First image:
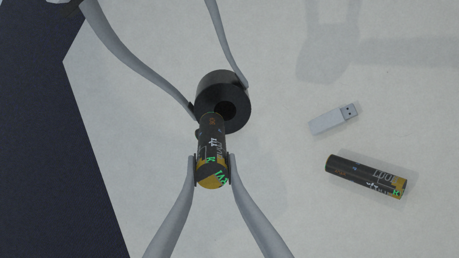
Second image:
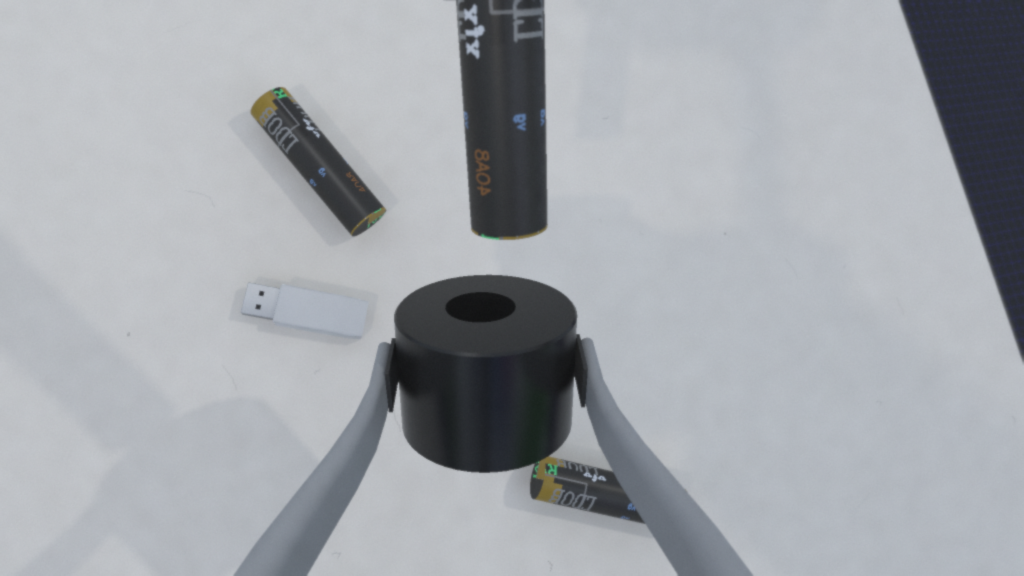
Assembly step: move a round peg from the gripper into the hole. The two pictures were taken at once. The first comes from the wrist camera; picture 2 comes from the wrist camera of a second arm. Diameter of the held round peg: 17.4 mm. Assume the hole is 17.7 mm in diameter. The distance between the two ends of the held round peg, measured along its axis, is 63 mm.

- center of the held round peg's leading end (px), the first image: [211, 123]
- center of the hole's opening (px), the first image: [225, 111]
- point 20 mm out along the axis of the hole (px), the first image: [225, 123]
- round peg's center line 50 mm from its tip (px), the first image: [211, 162]
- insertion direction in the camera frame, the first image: [-0.03, -0.49, 0.87]
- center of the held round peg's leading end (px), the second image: [509, 226]
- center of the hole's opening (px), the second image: [480, 306]
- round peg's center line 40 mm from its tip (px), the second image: [501, 38]
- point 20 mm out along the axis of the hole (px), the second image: [479, 230]
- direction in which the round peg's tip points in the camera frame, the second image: [0.04, 0.91, 0.42]
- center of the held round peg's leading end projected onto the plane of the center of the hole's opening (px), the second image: [508, 319]
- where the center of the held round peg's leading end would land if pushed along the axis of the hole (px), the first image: [212, 108]
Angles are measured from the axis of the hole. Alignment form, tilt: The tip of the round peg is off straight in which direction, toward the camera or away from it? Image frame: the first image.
The tip is off straight by 2° away from the camera.
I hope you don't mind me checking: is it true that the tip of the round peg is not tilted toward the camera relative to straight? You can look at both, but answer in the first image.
Yes
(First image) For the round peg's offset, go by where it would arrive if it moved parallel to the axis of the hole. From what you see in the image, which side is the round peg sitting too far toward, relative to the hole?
The left
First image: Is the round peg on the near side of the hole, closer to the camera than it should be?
Yes
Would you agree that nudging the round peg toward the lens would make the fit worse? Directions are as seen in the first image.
Yes
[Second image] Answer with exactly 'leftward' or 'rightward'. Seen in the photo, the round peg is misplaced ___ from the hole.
rightward
